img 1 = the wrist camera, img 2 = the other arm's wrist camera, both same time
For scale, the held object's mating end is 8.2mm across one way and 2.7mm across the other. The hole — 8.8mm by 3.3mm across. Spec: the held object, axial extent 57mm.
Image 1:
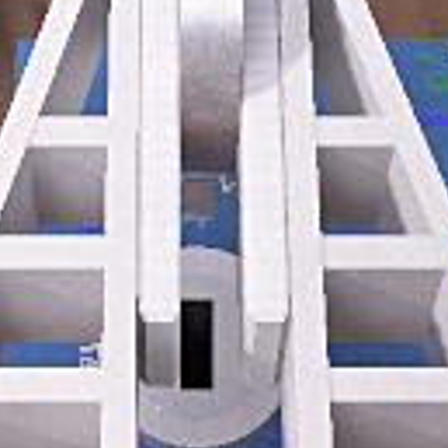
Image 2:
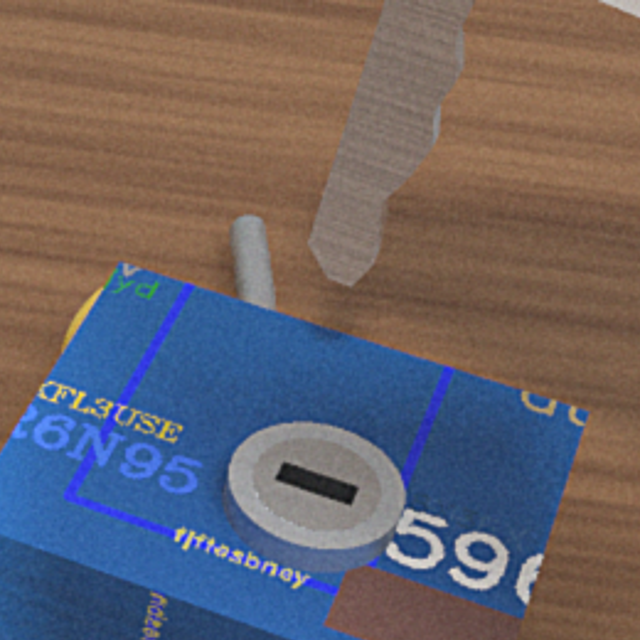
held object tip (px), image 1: [197, 205]
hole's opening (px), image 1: [196, 344]
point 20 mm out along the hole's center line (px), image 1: [199, 274]
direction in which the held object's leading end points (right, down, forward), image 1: [0.00, 0.54, 0.84]
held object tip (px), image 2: [343, 274]
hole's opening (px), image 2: [316, 483]
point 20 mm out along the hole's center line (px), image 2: [360, 342]
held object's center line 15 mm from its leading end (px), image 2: [388, 143]
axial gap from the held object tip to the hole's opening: 27.4 mm
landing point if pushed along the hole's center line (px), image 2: [286, 474]
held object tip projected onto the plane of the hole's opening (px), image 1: [194, 308]
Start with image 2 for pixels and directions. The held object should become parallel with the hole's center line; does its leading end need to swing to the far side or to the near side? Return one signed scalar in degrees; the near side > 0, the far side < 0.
0.3
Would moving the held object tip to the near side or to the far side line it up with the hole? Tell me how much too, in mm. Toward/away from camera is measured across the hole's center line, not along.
near side, 0.1 mm
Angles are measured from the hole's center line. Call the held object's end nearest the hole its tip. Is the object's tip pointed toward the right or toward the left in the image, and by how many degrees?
Toward the left, 2.6°
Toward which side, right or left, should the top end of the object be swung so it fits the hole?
left
